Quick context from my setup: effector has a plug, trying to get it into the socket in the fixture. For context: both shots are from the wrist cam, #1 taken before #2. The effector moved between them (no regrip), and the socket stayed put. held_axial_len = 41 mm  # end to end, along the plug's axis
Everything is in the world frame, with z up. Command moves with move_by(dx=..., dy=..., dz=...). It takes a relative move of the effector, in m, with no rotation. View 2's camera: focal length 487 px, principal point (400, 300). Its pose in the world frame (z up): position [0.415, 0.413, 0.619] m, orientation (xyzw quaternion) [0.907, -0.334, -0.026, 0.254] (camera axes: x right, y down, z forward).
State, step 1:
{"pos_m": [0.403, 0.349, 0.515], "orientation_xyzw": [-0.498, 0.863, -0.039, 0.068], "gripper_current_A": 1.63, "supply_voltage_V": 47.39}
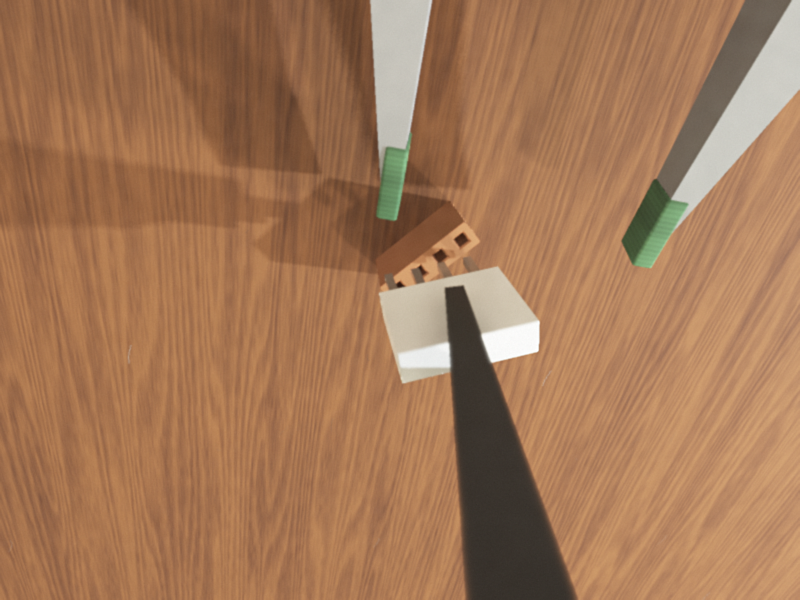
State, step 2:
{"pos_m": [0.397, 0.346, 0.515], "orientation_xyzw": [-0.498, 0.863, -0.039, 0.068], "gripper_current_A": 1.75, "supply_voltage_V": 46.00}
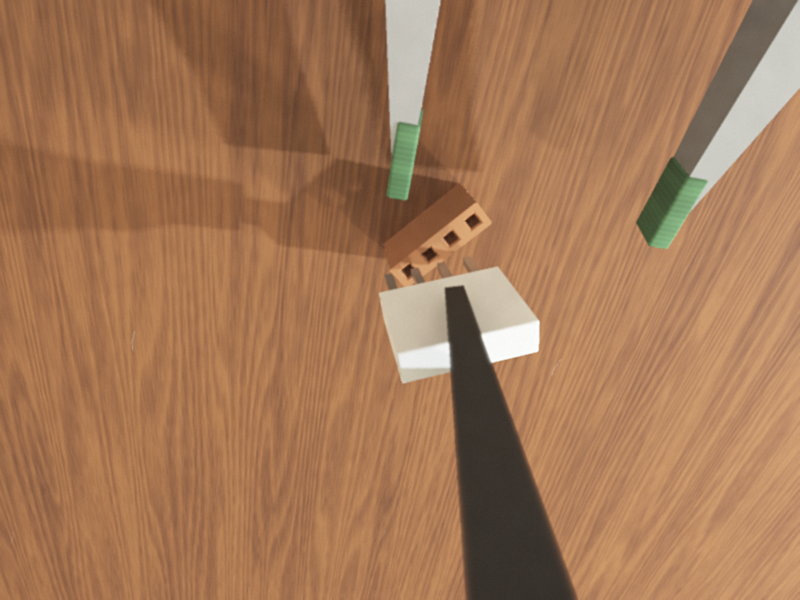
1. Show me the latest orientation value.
[-0.498, 0.863, -0.039, 0.068]
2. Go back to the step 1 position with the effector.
move_by(dx=0.006, dy=0.003, dz=0.000)
